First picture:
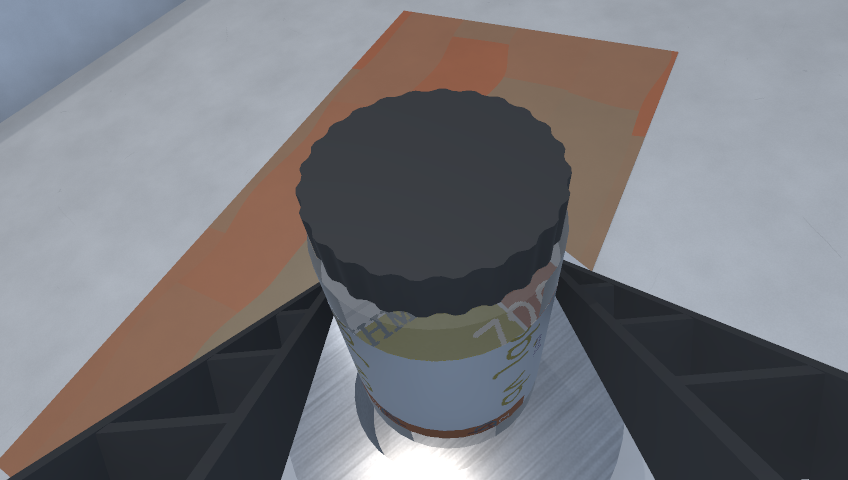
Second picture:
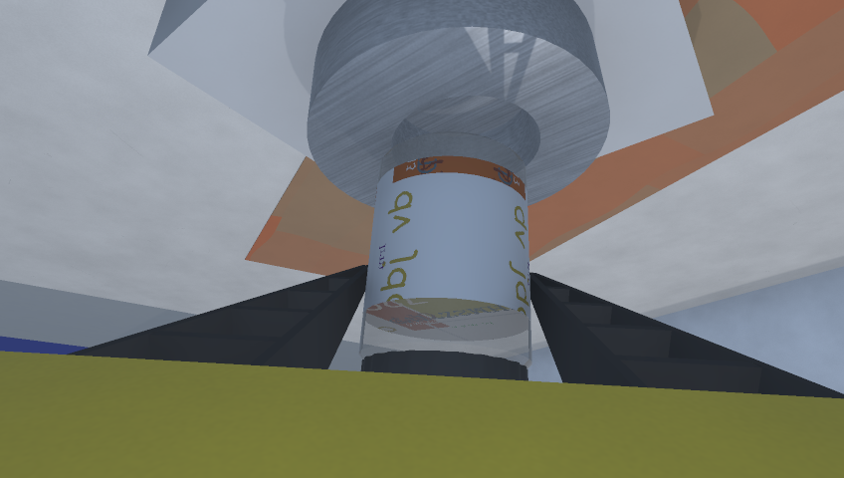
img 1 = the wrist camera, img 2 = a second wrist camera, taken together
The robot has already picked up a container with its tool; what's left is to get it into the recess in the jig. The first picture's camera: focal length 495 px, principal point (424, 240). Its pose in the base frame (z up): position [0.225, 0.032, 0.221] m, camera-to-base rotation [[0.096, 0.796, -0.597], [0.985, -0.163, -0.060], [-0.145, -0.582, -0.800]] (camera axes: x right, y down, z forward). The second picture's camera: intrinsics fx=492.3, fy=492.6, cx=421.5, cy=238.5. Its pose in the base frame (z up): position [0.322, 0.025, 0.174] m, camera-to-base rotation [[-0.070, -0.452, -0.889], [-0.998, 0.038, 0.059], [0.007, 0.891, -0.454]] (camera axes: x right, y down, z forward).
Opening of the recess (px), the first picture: (437, 381)
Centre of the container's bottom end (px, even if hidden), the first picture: (448, 361)
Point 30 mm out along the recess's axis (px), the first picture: (424, 347)
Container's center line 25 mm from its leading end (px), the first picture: (445, 324)
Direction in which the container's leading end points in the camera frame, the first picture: [0.08, 0.63, 0.77]
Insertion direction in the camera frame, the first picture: [0.15, 0.58, 0.80]
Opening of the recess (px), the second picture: (465, 148)
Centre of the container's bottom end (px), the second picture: (452, 172)
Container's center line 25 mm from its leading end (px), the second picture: (449, 229)
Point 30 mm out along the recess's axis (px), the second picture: (468, 213)
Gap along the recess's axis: 9.4 mm
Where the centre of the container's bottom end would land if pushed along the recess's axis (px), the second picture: (451, 153)
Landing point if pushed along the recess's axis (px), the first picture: (451, 371)

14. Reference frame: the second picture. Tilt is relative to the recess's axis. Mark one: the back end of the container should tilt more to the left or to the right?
right

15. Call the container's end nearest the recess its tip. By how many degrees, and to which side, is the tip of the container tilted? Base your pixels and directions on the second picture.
4.2° to the right

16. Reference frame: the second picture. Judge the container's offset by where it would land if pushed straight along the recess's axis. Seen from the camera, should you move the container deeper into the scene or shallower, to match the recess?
Shallower

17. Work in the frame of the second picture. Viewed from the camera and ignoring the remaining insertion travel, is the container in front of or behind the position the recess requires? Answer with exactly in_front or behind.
behind

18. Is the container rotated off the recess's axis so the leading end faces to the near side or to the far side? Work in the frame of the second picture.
Near side

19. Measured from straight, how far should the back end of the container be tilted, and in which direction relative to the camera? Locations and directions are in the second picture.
2.8°, toward the camera

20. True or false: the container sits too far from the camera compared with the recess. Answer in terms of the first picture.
True

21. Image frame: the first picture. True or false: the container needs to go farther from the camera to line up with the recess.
False

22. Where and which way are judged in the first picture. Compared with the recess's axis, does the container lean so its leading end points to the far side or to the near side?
Near side
